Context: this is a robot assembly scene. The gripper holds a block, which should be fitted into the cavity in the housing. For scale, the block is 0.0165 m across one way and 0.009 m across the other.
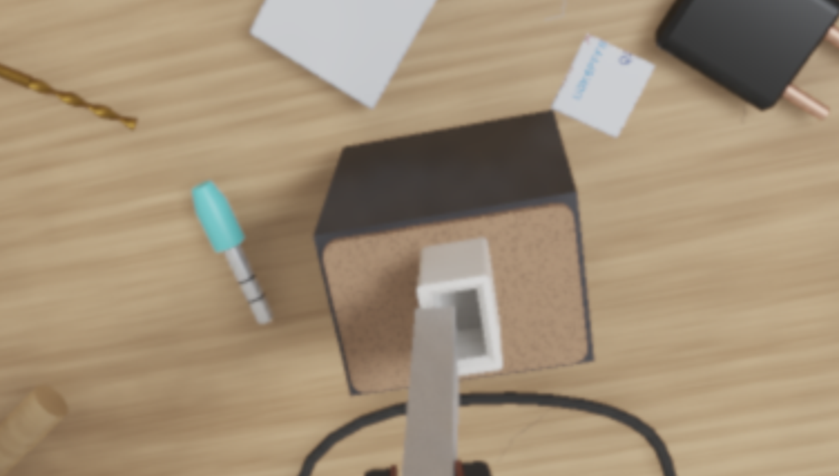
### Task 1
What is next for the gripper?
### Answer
Turn the block 6 degrees anticlockwise, as seen from its rear end. Move the block 5.5 mm to the right. Then guide it straight in.
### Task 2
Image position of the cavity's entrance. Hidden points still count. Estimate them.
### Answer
(460, 328)
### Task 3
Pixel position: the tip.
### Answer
(437, 339)
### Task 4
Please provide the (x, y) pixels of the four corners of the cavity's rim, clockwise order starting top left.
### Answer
(432, 297), (477, 290), (487, 358), (444, 365)
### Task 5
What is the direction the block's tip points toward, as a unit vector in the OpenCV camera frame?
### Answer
[0.06, -0.52, 0.85]
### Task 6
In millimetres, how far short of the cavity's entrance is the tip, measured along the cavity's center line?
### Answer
6.2 mm
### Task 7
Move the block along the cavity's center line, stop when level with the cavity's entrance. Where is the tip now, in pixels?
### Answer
(437, 328)
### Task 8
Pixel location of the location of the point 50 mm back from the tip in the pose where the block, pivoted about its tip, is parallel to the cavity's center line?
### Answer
(432, 447)
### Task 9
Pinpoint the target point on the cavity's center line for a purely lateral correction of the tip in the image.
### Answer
(460, 339)
